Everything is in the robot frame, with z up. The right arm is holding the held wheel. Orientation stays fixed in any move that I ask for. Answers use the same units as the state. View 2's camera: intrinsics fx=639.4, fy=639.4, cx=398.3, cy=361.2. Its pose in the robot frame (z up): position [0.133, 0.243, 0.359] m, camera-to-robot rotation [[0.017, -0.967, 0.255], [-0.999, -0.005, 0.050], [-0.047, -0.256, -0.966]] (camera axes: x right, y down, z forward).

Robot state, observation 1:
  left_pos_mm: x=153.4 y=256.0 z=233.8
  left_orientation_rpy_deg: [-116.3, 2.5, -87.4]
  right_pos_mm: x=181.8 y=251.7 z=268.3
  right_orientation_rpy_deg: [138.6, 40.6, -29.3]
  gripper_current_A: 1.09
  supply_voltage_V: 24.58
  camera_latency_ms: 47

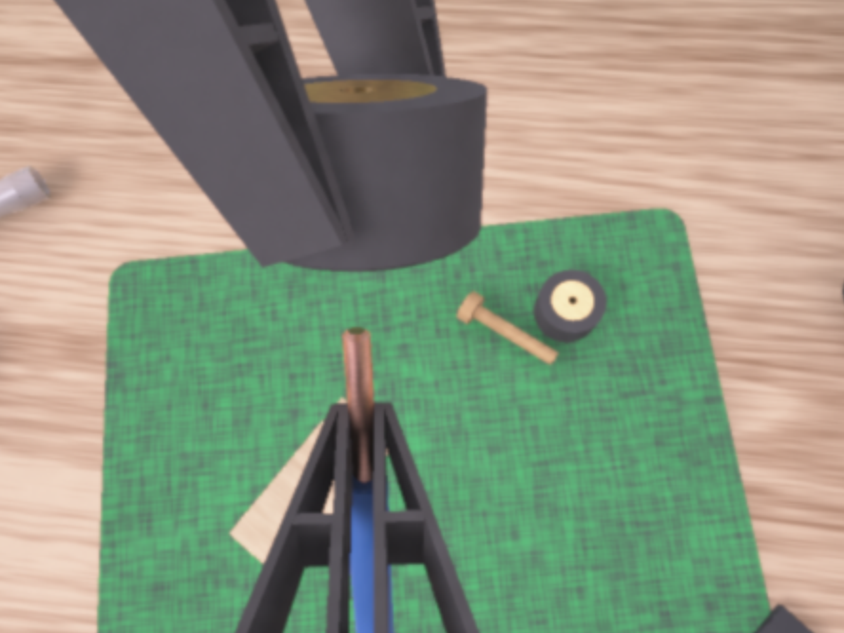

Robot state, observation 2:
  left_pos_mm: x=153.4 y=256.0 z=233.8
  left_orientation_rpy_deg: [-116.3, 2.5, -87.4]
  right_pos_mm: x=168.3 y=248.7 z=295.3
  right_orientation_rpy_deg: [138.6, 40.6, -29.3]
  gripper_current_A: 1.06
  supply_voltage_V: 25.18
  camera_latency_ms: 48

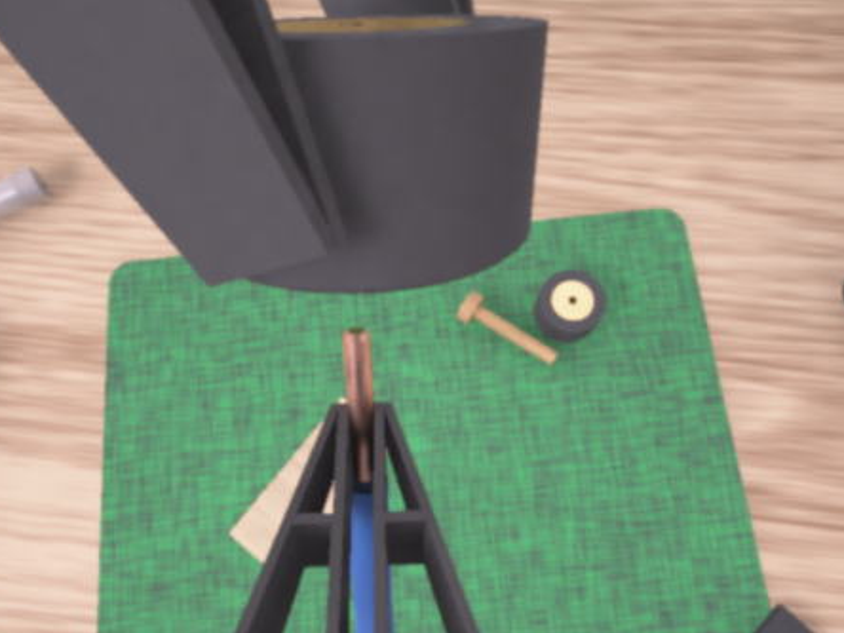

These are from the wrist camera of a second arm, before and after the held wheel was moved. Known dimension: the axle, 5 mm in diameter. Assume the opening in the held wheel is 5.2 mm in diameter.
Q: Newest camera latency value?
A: 48 ms
